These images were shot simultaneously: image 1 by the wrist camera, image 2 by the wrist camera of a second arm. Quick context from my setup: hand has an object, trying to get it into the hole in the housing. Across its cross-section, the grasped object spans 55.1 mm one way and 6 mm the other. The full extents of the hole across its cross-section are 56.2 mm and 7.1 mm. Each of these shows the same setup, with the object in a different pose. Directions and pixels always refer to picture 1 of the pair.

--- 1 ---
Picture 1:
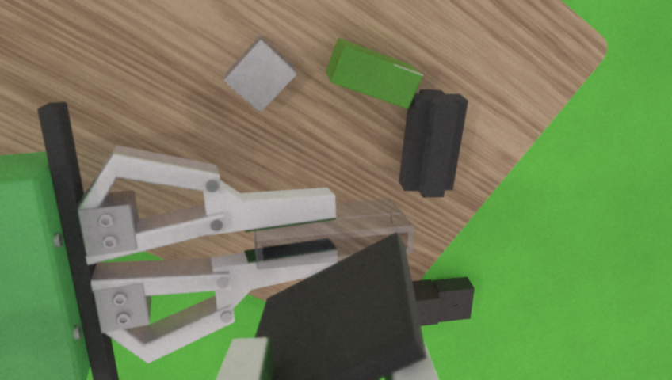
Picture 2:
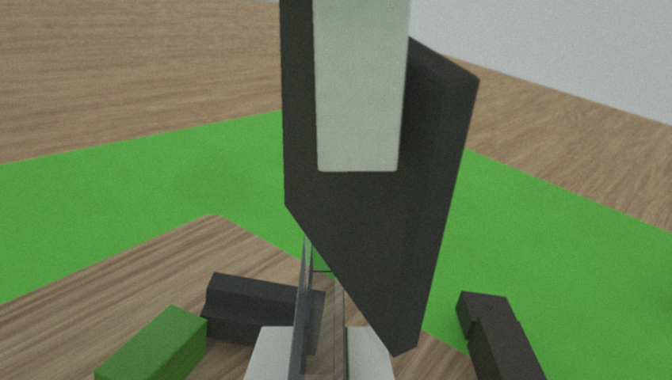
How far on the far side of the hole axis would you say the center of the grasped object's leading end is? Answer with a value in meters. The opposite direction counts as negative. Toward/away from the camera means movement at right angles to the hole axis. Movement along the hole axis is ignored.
0.0042
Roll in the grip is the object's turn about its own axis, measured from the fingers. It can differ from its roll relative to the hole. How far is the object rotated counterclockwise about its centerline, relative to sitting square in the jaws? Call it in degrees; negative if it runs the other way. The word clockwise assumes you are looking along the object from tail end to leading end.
29
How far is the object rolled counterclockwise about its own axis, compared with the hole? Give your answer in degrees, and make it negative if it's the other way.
29
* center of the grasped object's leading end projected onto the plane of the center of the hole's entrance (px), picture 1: (330, 260)

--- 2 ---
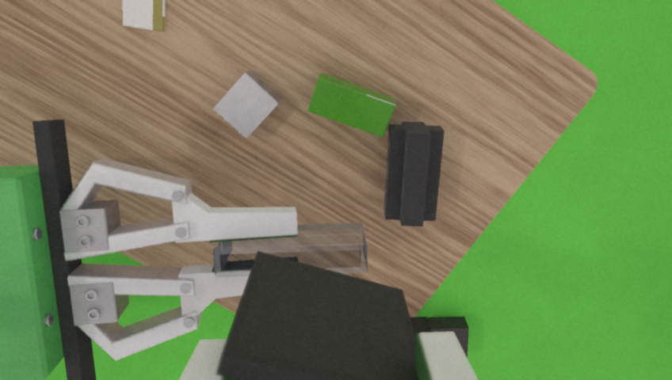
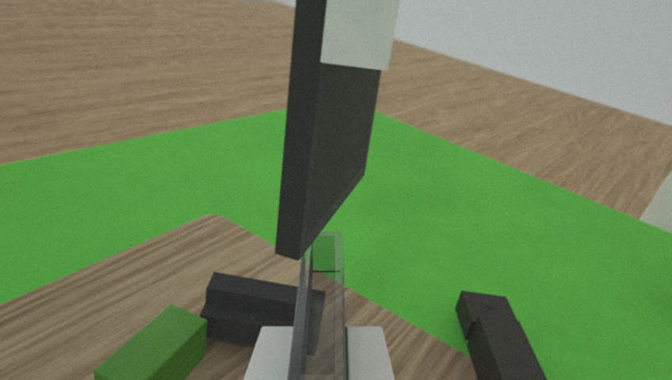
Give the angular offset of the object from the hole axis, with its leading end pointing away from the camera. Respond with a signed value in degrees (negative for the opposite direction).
-7
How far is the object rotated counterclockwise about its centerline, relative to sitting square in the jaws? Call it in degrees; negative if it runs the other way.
-18
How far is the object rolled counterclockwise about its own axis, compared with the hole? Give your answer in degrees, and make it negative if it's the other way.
-18
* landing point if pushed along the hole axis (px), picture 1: (329, 263)

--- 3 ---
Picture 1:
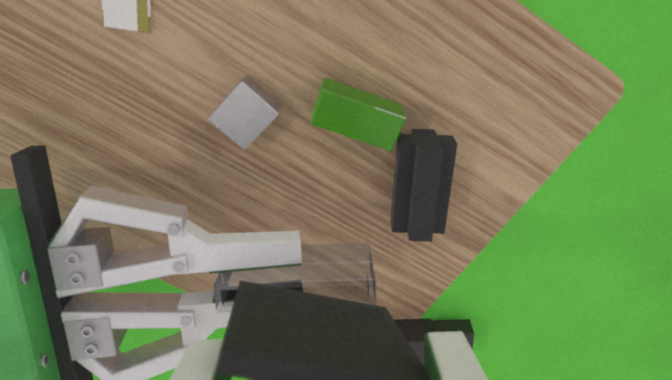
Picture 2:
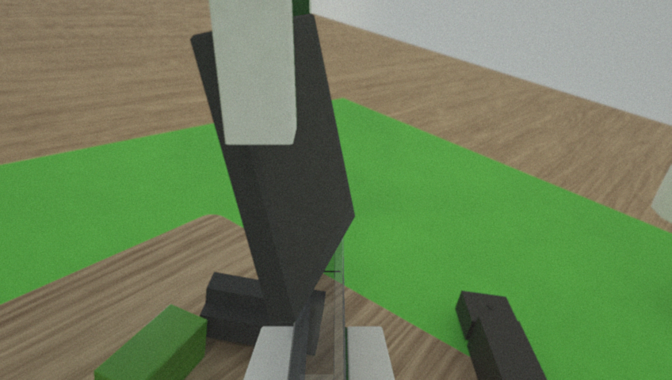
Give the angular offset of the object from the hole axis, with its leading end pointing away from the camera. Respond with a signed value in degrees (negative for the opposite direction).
12
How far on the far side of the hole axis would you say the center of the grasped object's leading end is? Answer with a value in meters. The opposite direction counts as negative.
-0.0011
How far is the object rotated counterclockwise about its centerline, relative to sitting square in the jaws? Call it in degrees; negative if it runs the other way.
-15
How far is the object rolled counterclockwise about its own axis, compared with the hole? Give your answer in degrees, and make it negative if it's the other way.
-15
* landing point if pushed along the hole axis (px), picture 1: (313, 295)
